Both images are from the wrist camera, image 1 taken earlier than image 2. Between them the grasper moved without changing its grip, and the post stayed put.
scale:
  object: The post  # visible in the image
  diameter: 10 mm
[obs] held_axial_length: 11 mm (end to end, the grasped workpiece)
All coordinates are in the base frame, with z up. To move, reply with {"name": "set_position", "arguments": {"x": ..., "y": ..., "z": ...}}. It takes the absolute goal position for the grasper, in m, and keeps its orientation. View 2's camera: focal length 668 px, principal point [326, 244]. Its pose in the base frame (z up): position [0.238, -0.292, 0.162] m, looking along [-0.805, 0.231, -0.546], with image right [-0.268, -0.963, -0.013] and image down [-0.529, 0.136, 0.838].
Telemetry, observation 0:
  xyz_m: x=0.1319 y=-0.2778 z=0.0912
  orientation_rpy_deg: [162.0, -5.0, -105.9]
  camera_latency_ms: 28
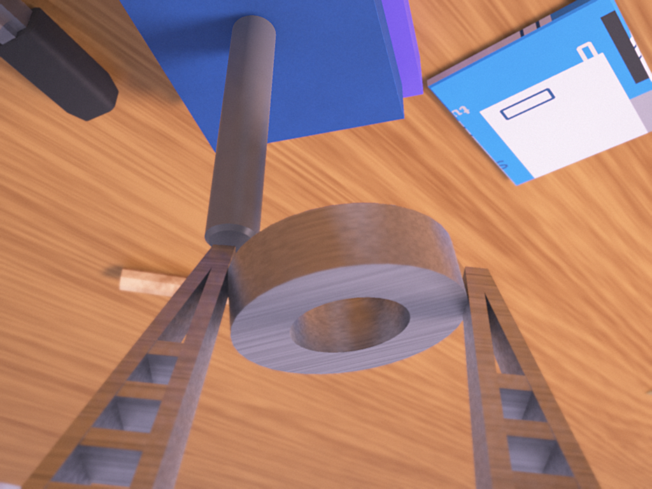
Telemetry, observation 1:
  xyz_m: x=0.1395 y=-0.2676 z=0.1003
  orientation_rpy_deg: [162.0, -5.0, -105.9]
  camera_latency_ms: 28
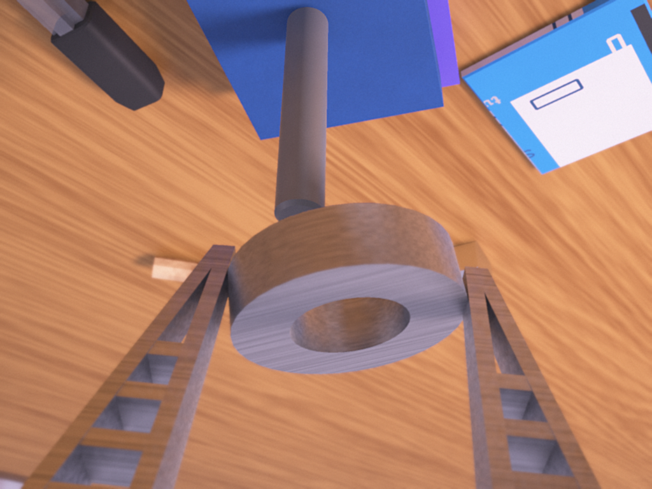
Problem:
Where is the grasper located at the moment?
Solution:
x=0.1395 y=-0.2676 z=0.1003

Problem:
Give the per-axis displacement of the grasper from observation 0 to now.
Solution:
x=0.0076 y=0.0102 z=0.0091
